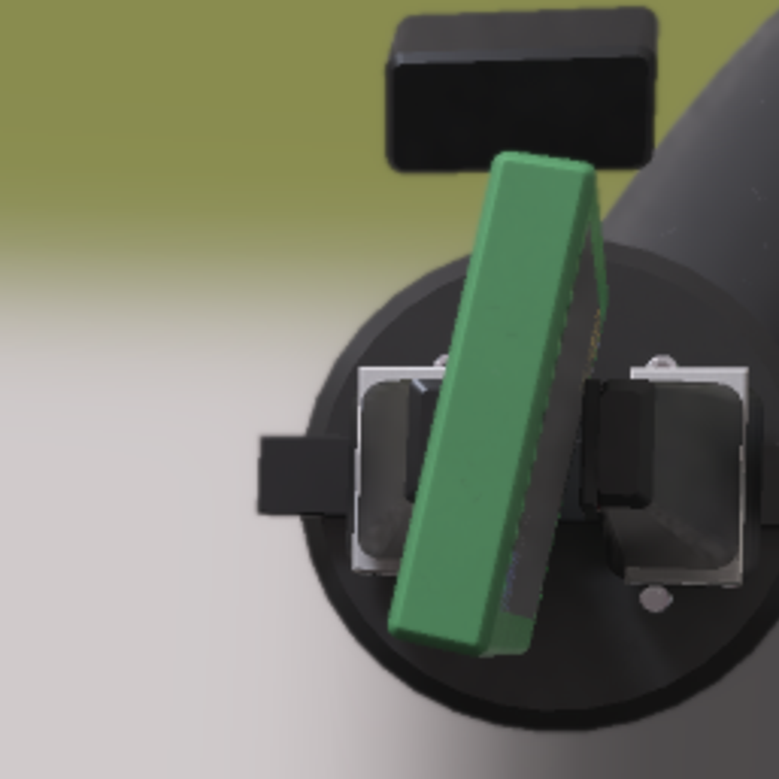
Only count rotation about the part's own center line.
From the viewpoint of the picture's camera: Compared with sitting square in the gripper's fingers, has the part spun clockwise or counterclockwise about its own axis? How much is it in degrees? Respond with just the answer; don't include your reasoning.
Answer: 10° clockwise
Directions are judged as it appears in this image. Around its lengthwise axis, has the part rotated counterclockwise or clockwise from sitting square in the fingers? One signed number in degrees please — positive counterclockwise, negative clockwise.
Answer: -10
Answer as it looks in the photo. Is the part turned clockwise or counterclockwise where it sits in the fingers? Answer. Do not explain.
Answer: Clockwise
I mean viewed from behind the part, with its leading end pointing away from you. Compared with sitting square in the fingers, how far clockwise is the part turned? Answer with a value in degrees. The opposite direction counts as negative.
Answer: -10
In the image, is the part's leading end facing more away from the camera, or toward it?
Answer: Toward
